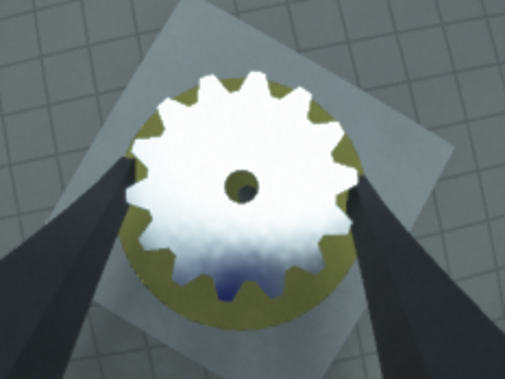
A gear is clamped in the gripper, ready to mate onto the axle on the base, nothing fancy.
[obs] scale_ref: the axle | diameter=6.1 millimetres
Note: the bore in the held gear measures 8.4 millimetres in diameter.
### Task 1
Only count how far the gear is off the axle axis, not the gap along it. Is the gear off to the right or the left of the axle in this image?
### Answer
The left

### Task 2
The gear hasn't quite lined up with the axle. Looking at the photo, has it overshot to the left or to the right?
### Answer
It has overshot to the left.

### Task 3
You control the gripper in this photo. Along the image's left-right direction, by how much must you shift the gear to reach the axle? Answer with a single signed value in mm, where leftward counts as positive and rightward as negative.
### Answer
-1.9 mm

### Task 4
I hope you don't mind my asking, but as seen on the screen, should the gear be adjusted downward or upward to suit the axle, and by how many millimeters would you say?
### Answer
Downward, 1.5 mm

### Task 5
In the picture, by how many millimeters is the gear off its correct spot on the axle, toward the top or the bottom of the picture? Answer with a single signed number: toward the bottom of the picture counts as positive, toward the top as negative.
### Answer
-1.5 mm
